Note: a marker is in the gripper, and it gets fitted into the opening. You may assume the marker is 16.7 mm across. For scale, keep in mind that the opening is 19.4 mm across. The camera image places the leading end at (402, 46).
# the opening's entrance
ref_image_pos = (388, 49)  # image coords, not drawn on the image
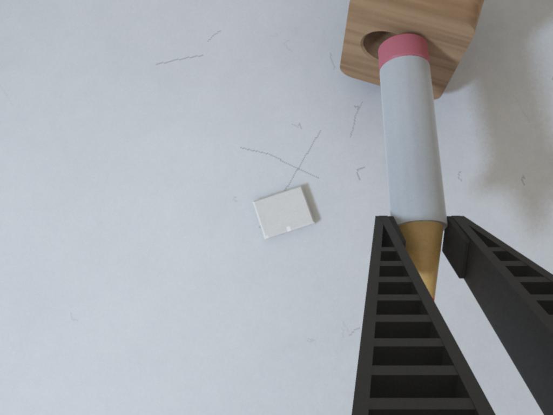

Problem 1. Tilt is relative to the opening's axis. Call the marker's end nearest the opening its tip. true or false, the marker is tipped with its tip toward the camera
false
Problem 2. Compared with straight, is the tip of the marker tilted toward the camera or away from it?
The tip is tilted 4° away from the camera.
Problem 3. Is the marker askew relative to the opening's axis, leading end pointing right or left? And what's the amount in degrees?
left, 19 deg
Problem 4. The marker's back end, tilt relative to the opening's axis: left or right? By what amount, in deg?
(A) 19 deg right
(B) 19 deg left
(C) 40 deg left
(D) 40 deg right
A
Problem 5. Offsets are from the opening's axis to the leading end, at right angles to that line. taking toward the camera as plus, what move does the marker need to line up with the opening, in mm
-8.1 mm
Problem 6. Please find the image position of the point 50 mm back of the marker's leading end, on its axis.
(414, 180)
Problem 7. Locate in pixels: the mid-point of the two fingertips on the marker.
(417, 233)
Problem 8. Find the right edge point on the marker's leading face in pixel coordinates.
(423, 46)
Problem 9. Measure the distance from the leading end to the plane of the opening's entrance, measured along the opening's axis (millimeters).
2.6 mm
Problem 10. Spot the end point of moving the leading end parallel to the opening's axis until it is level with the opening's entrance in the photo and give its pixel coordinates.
(404, 40)
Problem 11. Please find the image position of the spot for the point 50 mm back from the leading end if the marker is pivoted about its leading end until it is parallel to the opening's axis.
(360, 176)
